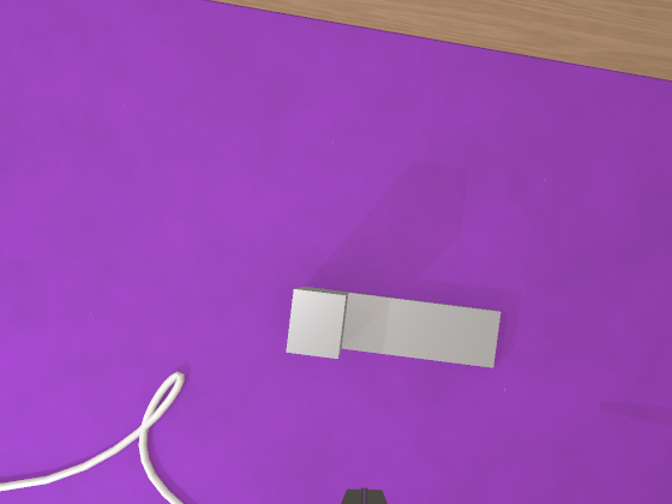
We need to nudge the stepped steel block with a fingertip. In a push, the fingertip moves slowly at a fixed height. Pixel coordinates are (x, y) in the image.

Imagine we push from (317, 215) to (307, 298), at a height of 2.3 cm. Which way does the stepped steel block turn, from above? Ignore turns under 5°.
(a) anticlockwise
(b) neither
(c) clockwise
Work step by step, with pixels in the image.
In the image, it goes mostly down.
The center of mass is at (359, 323).
The push's line passes left of the center of mass.
Pushing down, left of the center of mass, turns it counterclockwise.
Answer: a
